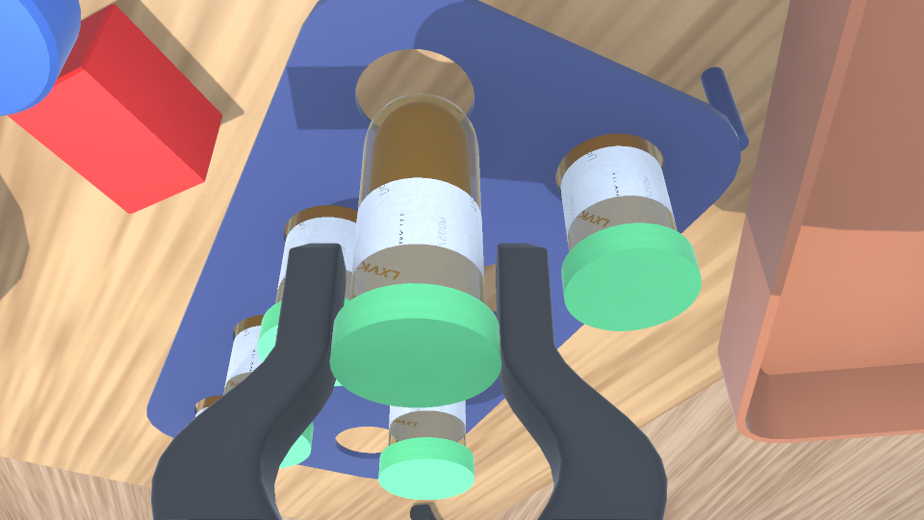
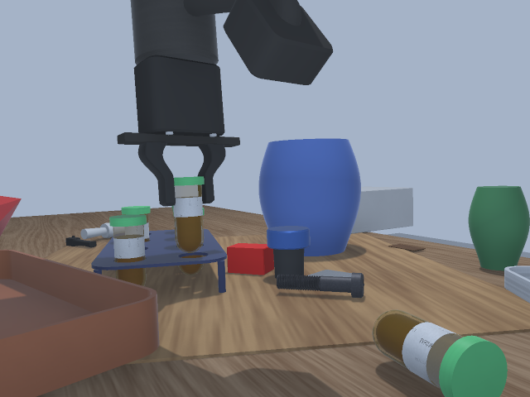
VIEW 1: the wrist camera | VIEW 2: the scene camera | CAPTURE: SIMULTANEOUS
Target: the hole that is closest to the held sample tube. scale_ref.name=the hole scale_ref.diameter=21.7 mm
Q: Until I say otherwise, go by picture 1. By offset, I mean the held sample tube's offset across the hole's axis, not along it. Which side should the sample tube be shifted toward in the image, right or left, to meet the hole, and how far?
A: Left, 1.4 mm
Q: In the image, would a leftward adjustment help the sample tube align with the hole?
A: Yes
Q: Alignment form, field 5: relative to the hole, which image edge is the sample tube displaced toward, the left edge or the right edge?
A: Right edge
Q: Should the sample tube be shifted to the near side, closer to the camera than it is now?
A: Yes
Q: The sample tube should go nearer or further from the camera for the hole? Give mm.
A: Nearer, 1.8 mm.
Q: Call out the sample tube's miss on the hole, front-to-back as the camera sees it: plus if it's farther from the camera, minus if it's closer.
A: +1.8 mm
